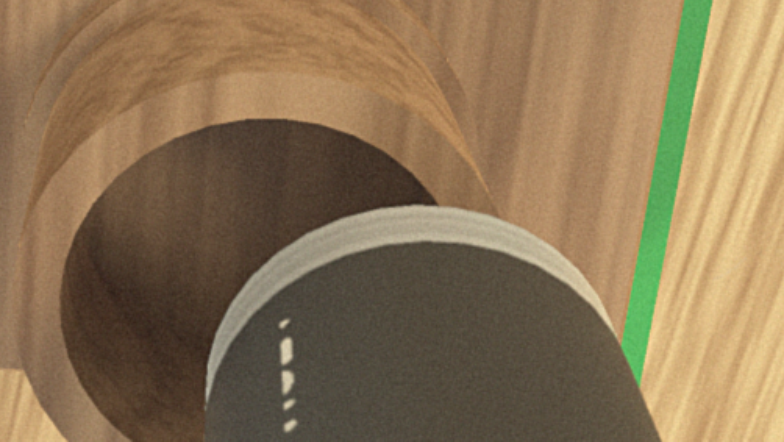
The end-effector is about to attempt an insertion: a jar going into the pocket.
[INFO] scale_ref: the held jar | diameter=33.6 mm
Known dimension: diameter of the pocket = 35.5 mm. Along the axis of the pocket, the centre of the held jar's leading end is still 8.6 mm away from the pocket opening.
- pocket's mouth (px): (263, 307)
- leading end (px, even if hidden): (410, 376)
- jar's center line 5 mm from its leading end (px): (416, 411)
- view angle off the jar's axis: 34 degrees
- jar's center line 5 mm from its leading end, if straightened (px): (419, 409)
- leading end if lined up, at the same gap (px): (269, 358)
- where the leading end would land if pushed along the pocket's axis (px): (396, 324)
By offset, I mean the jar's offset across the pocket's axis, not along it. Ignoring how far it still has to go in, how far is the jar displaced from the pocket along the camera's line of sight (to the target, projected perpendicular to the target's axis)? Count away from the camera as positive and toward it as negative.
+4.0 mm
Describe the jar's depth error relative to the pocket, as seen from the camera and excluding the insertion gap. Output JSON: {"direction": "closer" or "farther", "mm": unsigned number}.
{"direction": "farther", "mm": 4.0}
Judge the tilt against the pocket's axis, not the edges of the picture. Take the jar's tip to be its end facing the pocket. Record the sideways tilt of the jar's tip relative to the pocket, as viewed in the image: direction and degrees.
Right, 3°
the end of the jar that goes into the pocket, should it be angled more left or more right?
left
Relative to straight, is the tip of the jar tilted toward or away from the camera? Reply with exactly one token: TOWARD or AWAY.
TOWARD
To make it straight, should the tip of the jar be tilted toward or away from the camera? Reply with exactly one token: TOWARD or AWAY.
AWAY
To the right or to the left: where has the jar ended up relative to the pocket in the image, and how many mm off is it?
To the right, 11.1 mm
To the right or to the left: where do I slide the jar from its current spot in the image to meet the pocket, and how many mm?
To the left, 11.1 mm
